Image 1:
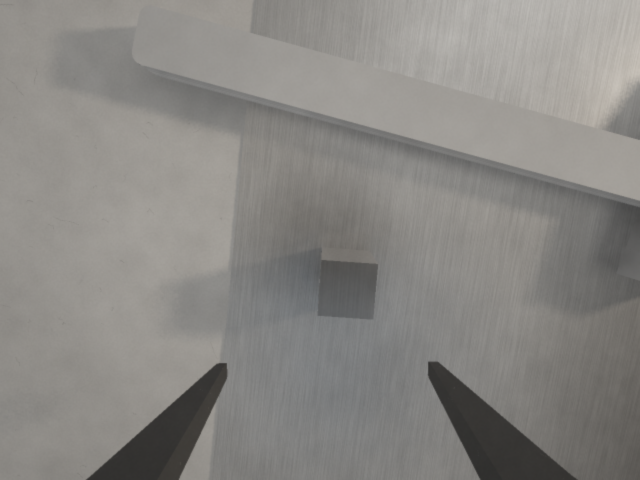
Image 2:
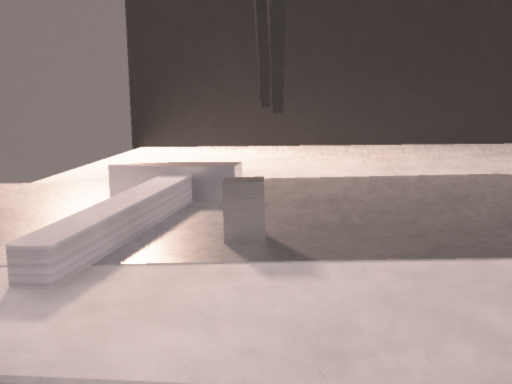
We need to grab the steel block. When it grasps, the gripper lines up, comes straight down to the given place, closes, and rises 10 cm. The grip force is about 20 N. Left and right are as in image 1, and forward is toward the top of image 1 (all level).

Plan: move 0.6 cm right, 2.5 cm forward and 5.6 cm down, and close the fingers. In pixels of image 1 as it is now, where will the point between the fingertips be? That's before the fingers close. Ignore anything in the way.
[340, 260]

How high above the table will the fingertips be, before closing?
1.8 cm

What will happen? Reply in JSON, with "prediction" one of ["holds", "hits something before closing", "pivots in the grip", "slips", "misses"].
{"prediction": "holds"}

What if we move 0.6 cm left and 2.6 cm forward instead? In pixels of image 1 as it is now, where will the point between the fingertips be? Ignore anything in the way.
[307, 289]

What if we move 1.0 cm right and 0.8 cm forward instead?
[358, 345]
